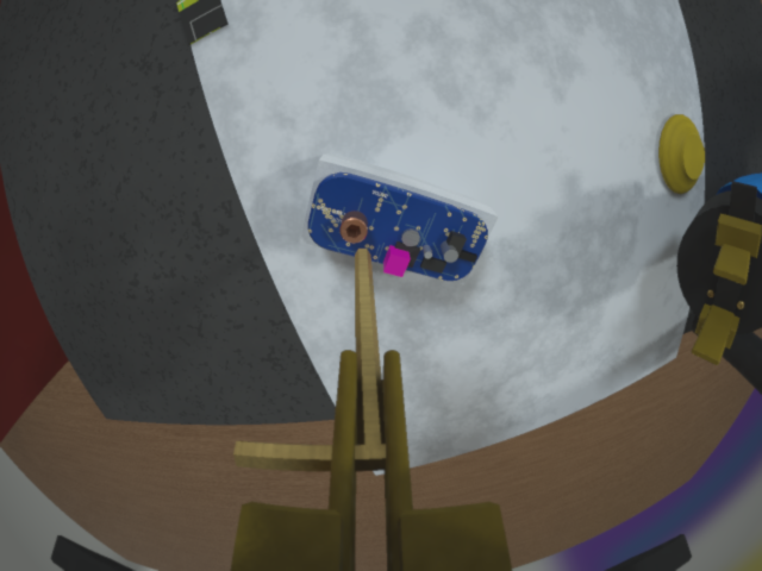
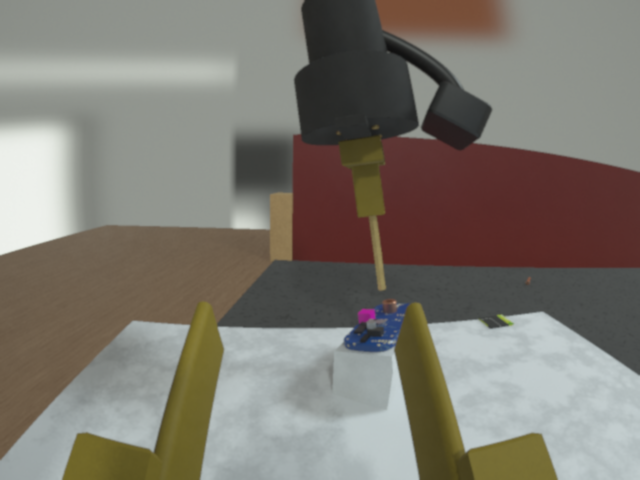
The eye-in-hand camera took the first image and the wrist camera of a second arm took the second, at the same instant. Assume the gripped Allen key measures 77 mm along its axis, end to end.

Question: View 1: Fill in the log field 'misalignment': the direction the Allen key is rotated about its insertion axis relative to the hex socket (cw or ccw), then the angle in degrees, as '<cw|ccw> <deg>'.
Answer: ccw 16
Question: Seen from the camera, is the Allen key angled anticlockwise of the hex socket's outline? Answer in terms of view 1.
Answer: Yes
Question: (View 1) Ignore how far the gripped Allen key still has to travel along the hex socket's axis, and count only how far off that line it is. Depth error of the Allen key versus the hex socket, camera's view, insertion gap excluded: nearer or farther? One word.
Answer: farther
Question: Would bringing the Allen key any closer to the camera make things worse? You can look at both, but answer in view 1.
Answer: No
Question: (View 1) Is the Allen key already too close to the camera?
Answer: No
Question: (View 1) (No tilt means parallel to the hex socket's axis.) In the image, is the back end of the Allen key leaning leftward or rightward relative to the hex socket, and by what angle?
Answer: Rightward, 3°
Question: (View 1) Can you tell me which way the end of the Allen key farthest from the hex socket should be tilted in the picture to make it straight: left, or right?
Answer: Left
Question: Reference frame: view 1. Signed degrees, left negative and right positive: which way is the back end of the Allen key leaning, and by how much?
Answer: +3°
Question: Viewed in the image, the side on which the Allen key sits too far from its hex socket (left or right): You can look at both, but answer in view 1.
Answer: Right
